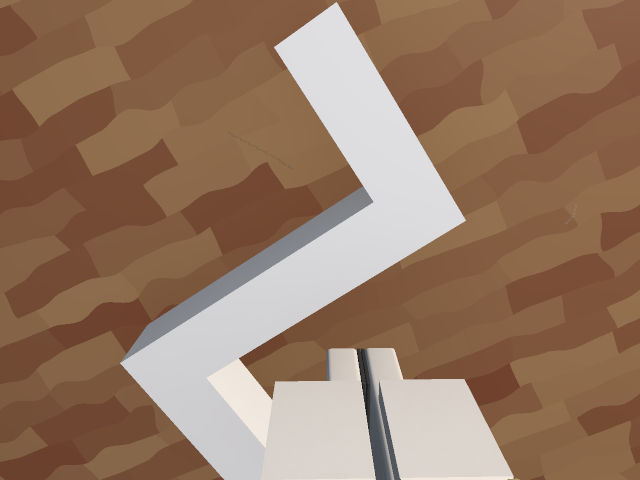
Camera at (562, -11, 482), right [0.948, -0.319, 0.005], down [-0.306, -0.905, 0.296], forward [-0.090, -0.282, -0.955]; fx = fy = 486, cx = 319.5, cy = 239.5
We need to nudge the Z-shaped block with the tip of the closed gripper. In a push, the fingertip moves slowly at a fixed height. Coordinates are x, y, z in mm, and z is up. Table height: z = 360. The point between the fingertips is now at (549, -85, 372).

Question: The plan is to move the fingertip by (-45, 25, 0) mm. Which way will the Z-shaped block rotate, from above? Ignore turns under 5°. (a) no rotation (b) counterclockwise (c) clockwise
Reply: c

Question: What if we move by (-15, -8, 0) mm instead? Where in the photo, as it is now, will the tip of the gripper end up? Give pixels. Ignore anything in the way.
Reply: (314, 424)

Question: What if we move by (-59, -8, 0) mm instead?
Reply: (164, 465)
